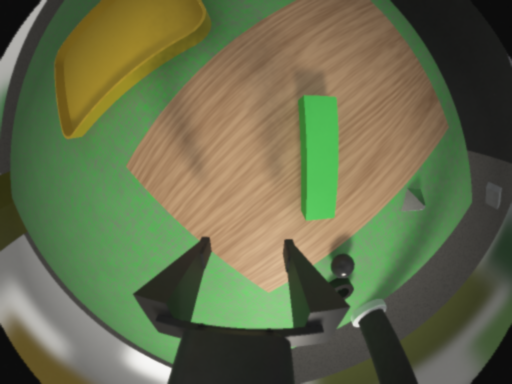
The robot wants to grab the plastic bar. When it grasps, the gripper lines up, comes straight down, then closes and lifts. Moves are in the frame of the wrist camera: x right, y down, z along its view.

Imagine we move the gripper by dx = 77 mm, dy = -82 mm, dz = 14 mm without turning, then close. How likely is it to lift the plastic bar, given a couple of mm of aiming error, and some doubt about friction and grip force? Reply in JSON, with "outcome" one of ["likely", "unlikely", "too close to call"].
{"outcome": "likely"}
